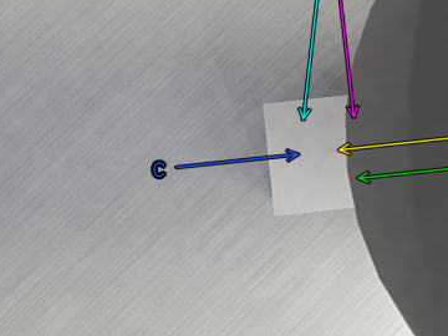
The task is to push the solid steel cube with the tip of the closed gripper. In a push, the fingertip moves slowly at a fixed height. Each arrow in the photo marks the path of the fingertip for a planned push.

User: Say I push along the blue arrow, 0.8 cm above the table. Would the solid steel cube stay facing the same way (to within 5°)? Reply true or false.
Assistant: true

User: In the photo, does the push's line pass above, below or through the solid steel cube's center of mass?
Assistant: Through it
